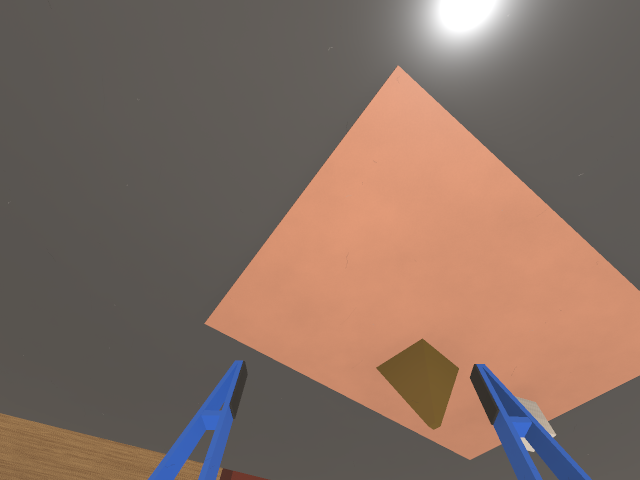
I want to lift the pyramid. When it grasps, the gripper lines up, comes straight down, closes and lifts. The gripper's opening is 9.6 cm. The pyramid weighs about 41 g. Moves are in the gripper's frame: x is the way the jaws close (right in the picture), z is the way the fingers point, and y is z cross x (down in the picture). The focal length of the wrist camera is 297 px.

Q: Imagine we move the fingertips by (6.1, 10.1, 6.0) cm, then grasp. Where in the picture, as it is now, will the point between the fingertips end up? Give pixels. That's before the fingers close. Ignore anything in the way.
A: (427, 391)

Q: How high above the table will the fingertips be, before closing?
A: 2.8 cm

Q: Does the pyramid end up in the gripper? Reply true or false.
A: false

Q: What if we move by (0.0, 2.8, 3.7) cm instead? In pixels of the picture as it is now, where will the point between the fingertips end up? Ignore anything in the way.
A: (350, 346)

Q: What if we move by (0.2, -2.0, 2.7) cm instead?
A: (358, 291)

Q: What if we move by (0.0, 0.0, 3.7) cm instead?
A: (352, 310)

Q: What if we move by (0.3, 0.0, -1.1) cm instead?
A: (367, 393)

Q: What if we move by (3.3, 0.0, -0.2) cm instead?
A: (437, 375)

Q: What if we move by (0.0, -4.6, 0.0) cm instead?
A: (361, 282)

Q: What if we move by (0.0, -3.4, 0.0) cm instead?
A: (360, 308)
